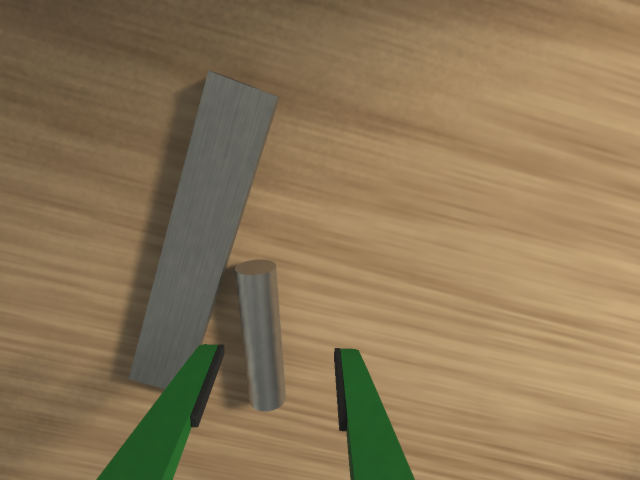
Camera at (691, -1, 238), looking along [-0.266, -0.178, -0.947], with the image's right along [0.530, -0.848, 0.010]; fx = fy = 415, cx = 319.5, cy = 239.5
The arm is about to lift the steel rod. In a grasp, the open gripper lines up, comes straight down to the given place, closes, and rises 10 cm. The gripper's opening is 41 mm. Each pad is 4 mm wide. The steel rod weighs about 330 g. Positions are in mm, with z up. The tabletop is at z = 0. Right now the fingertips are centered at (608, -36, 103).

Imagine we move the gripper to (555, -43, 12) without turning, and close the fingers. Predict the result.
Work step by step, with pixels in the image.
Open fingertips: (225, 332) and (291, 334)
Their height above the table: 12 mm
Way in: clear.
The fingers overlap it by 12 mm from their tips.
Width at the pads: 23 mm
Once gripped, the pads press on it about 5° from head-on.
Weight: about 330 g
Center of mass: (262, 336), 3 mm horizontally from the middle of where it's gripped
The pads can hold that.
Answer: It's held firmly, and lifts cleanly.

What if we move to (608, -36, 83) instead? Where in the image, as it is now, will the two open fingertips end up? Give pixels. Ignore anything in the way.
(234, 321) and (332, 324)

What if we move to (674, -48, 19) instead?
(335, 177) and (412, 180)

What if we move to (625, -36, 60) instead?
(261, 267) and (350, 270)

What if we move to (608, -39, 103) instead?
(232, 352) and (341, 355)

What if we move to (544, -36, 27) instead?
(200, 354) and (270, 356)

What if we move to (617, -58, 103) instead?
(287, 358) and (395, 362)

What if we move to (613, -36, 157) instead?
(188, 457) and (352, 461)

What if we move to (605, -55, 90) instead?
(269, 355) and (367, 358)
